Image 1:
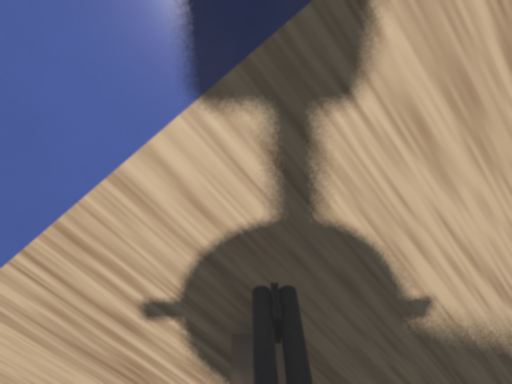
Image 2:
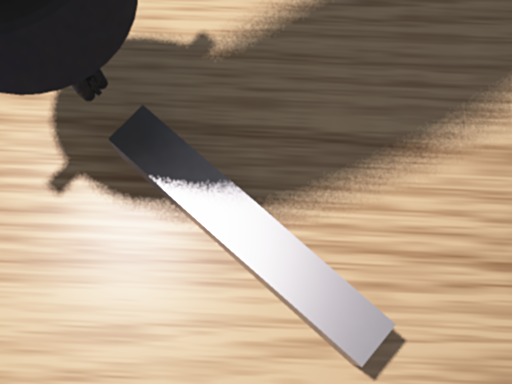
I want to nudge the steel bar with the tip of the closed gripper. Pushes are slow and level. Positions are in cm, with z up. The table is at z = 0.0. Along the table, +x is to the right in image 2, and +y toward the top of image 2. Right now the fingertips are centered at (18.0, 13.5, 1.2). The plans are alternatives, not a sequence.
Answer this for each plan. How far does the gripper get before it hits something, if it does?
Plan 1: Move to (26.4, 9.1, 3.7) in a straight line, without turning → About 3.1 cm
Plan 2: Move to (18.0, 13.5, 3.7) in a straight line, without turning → All the way
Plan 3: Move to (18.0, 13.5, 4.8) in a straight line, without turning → All the way
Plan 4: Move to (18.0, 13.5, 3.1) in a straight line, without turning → All the way
